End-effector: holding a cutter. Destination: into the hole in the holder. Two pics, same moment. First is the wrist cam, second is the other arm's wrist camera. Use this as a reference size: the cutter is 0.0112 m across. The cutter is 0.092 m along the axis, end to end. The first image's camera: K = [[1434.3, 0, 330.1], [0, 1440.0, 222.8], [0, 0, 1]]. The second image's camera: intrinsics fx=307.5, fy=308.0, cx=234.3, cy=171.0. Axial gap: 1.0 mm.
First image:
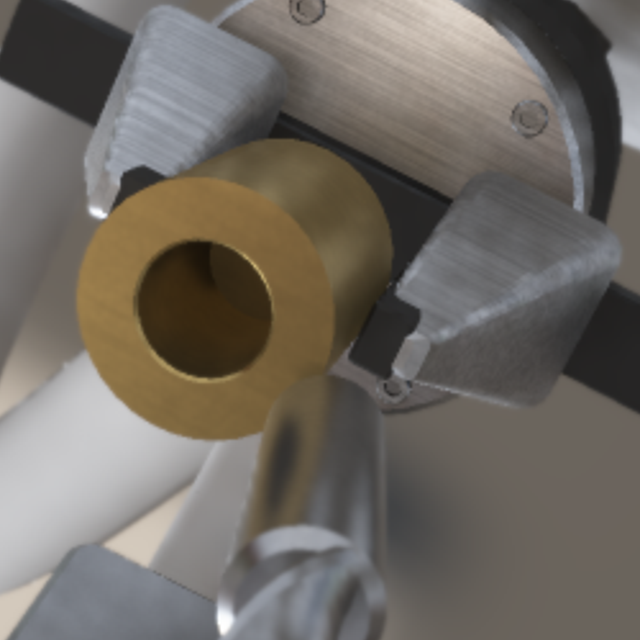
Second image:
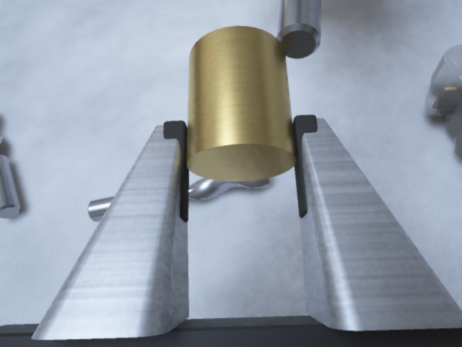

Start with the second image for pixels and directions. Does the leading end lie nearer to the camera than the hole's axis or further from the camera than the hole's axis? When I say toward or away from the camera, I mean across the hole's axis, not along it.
Nearer

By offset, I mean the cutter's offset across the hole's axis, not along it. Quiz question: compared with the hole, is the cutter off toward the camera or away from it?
Toward it

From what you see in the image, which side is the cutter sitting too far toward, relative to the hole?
The right

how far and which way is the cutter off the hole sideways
15.8 mm right

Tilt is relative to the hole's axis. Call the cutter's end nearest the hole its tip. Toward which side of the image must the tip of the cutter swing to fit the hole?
Right

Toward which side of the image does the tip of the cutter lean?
Left

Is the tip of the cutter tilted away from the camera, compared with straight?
No

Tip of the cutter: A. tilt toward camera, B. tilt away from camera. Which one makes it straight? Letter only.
B
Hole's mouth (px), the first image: [203, 311]
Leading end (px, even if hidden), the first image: [325, 430]
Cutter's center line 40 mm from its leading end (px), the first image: [301, 607]
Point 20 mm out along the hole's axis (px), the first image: [126, 370]
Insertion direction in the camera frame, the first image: [0.23, -0.18, 0.96]
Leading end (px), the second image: [297, 45]
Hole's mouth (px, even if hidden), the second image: [237, 62]
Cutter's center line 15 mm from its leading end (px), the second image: [300, 5]
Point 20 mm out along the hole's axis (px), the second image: [234, 4]
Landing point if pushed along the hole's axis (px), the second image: [298, 48]
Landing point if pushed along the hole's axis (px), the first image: [328, 427]

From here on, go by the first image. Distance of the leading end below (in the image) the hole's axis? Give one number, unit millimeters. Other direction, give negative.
10.5

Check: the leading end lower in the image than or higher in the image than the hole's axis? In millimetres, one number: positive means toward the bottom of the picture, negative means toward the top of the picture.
10.5

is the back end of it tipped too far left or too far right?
right
